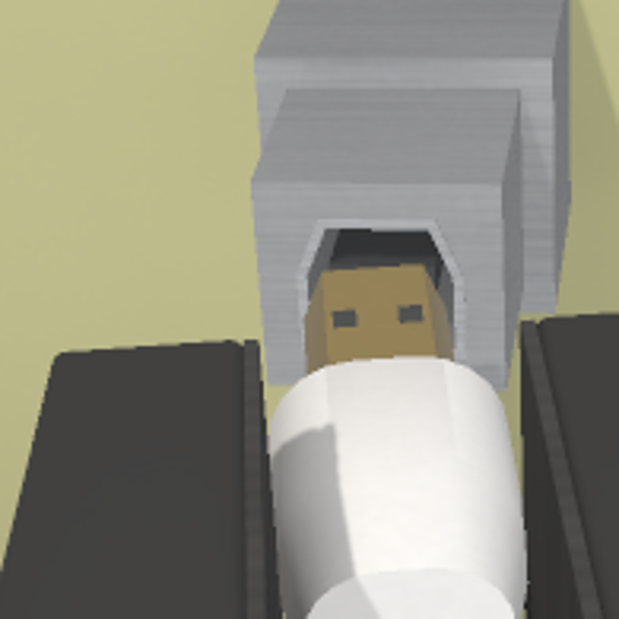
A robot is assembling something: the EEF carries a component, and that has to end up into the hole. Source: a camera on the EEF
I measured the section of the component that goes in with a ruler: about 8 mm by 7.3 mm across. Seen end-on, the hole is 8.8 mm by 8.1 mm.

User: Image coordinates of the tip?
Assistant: x=375, y=322

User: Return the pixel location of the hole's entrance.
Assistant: x=380, y=288

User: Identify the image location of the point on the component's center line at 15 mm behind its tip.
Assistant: x=391, y=469

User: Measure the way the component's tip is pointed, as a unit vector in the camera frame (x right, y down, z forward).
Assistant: [0.00, -0.53, 0.85]

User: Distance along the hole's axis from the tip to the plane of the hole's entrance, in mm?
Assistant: 8.2 mm

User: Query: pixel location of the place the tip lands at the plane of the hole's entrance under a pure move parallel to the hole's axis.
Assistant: x=393, y=252

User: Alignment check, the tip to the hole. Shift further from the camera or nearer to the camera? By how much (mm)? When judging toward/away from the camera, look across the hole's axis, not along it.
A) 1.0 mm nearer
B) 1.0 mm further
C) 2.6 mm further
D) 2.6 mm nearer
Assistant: C

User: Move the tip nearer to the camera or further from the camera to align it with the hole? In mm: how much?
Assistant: 2.6 mm further

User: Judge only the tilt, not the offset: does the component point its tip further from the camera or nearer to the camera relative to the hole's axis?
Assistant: Further

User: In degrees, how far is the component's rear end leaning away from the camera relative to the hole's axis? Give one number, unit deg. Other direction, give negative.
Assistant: -3

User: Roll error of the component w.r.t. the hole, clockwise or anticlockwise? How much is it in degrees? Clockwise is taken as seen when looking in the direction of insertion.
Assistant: 0°

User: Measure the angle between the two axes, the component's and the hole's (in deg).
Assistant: 11
